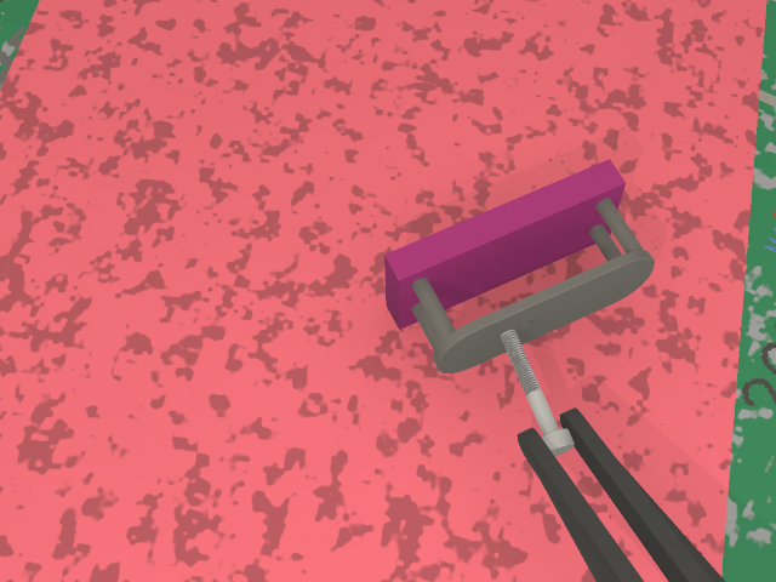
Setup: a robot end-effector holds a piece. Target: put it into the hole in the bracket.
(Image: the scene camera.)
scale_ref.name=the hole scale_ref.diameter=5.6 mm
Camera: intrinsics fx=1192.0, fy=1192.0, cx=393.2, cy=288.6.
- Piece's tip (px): (507, 333)
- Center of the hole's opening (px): (525, 325)
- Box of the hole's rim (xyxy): [517, 319, 533, 330]
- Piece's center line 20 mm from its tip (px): (534, 393)
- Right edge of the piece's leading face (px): (515, 330)
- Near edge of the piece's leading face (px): (506, 331)
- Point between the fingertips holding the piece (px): (545, 424)
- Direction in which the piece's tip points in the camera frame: [-0.35, -0.86, 0.39]
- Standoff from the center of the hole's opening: 0 mm
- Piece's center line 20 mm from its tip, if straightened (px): (540, 389)
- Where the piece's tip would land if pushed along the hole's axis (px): (507, 332)
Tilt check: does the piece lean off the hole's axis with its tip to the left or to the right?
Right
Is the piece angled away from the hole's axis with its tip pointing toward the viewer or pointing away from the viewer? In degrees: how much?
Toward, 1 degree
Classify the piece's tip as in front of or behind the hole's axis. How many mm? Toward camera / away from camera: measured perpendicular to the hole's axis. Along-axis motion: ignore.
In front, 3 mm
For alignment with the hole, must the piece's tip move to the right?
Yes
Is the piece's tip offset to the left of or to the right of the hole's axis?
Left
